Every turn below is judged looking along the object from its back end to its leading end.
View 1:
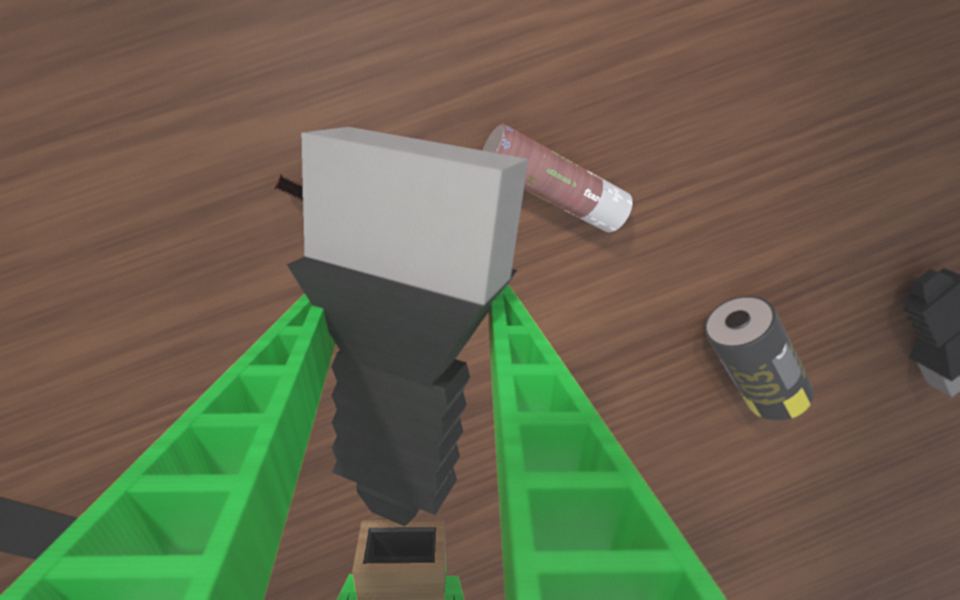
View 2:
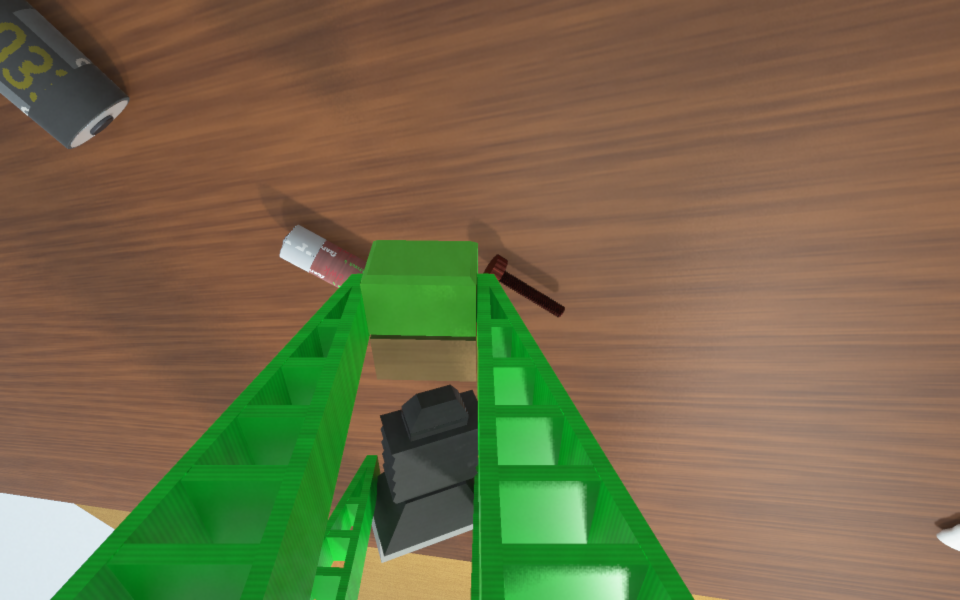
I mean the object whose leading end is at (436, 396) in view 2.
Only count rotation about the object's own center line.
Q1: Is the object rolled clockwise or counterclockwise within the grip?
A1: Clockwise
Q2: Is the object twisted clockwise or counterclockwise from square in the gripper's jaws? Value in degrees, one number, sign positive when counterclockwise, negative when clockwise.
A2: -23
